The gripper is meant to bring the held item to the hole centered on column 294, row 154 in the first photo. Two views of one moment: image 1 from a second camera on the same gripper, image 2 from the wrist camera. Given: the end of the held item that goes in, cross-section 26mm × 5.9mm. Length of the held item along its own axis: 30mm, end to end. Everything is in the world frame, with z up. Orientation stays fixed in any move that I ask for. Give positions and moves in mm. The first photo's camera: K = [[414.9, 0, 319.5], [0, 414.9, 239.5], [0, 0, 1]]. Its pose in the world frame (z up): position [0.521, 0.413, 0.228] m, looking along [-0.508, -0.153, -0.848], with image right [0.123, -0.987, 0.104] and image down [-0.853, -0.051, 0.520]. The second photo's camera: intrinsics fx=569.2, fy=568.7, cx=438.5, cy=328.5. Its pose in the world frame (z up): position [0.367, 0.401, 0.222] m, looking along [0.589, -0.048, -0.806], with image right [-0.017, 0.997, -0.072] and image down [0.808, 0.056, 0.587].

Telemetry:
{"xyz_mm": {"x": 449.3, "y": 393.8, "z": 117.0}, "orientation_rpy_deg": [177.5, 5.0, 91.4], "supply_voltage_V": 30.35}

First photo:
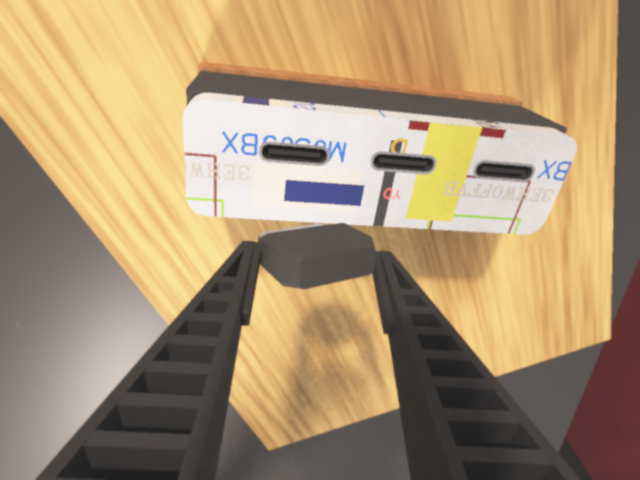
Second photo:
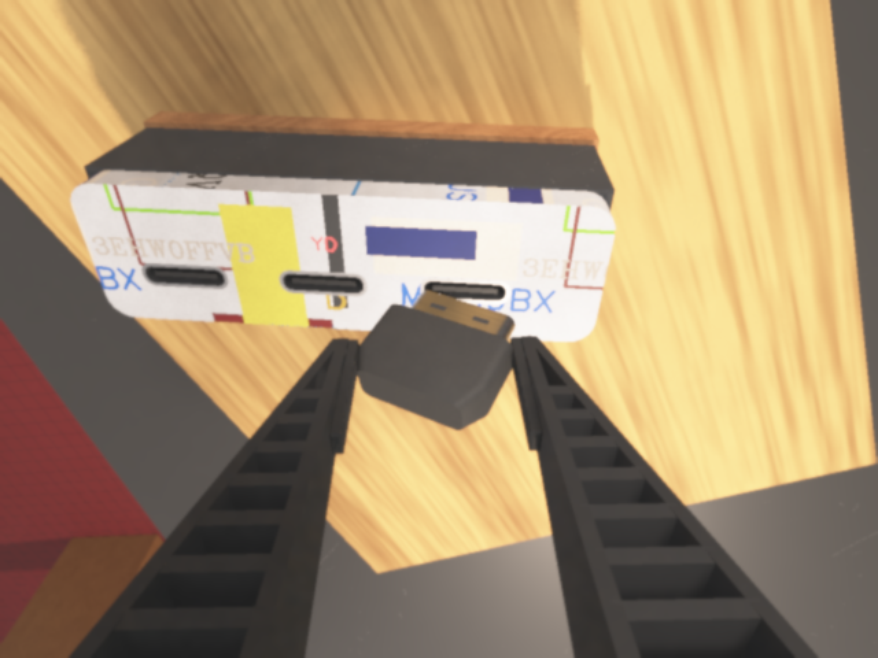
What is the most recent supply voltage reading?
30.35 V
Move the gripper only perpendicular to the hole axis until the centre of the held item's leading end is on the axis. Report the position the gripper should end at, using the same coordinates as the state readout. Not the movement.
{"x": 466.2, "y": 392.7, "z": 117.0}
